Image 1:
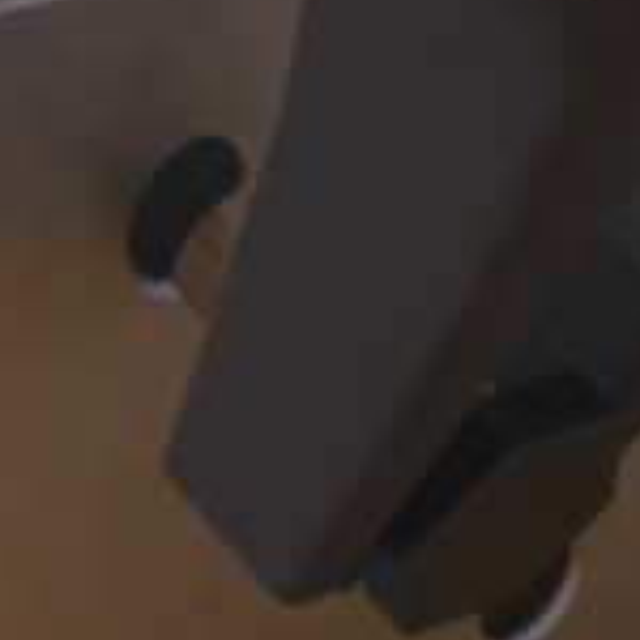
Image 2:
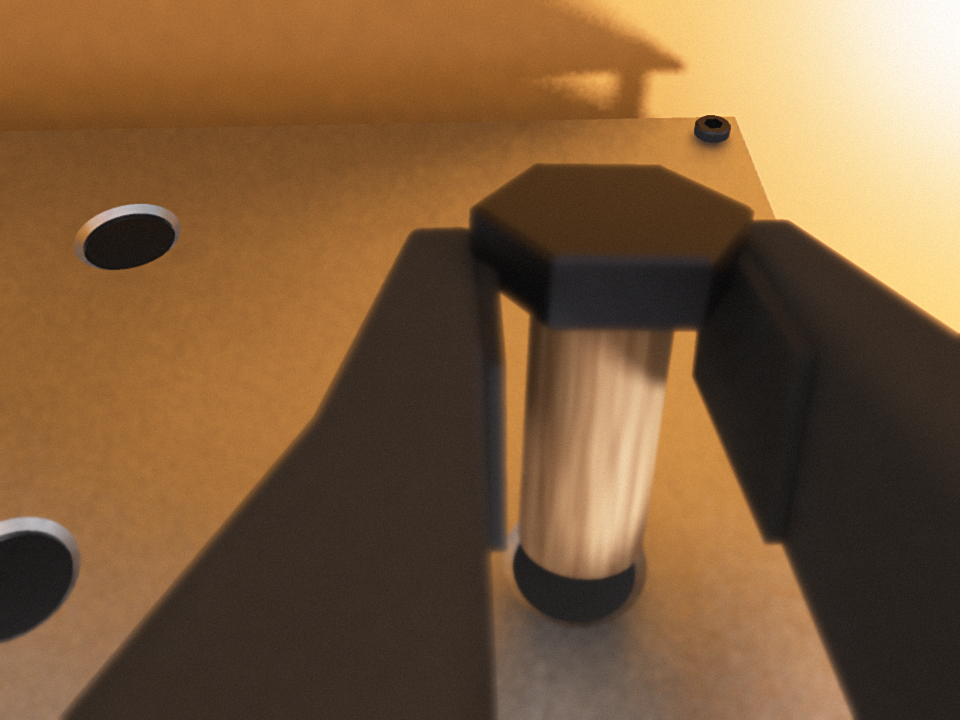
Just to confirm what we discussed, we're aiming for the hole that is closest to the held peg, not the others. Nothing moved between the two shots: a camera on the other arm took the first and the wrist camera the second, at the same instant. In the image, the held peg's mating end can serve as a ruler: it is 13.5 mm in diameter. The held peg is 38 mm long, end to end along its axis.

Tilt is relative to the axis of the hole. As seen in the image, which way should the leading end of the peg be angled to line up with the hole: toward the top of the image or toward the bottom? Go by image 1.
bottom

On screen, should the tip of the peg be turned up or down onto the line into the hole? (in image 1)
down

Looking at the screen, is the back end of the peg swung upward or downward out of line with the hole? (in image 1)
downward

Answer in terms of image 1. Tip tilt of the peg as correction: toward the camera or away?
As correction, the tip should be tilted 7° away from the camera.

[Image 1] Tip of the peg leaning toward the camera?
Yes
